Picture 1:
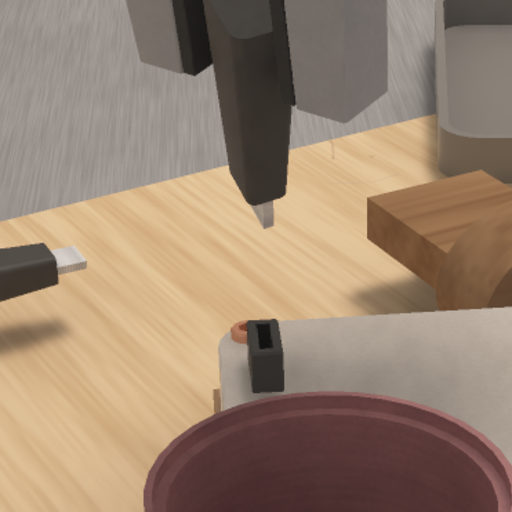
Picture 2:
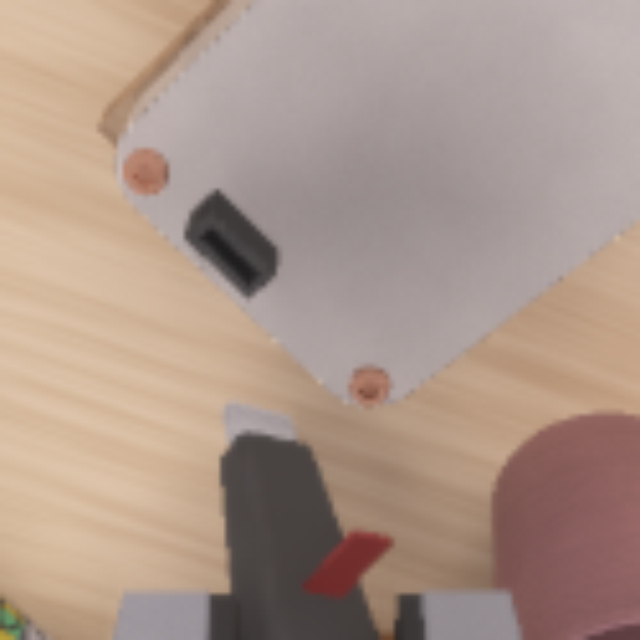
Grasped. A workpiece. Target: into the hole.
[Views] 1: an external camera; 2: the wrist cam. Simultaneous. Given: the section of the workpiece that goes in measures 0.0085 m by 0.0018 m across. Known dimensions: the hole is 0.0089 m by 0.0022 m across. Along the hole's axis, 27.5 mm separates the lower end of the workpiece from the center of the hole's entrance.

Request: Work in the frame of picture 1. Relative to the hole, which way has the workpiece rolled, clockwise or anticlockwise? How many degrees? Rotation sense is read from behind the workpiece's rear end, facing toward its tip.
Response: 17° anticlockwise
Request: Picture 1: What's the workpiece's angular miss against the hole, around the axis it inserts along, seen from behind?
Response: 17 degrees counterclockwise
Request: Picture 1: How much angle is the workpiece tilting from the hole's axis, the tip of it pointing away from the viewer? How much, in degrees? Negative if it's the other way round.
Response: 21
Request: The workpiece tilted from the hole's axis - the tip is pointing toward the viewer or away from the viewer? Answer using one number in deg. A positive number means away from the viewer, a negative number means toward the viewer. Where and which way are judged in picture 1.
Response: 21
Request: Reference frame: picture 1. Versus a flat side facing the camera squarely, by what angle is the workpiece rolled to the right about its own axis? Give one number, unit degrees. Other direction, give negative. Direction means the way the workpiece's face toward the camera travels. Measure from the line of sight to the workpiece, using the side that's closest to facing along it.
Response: 20
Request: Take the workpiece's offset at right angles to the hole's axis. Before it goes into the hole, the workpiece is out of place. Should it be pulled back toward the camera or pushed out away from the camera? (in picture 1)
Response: Pushed out
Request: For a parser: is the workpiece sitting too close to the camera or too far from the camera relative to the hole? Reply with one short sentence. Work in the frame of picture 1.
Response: It is too close to the camera.
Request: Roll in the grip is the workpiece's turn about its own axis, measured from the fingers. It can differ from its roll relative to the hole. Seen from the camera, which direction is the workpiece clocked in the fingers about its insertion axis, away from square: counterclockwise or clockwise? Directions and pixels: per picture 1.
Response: clockwise
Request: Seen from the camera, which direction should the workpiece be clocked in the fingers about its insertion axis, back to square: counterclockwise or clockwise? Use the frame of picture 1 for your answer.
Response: counterclockwise
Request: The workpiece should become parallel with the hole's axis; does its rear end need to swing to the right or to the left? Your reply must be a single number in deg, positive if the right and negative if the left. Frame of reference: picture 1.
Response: 1
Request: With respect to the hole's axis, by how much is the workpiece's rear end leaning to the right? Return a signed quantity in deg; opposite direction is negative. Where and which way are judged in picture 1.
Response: -1
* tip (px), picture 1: [259, 211]
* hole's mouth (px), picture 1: [264, 335]
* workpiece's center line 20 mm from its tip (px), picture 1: [254, 118]
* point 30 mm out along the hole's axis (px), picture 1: [259, 175]
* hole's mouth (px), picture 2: [230, 257]
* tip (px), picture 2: [256, 412]
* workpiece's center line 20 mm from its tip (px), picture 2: [286, 550]
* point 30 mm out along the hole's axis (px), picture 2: [205, 373]
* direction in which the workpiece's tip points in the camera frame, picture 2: [-0.19, -0.79, 0.59]
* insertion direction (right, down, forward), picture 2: [0.04, -0.59, 0.80]
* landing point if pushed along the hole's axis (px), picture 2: [271, 303]
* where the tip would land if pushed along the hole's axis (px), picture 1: [264, 360]
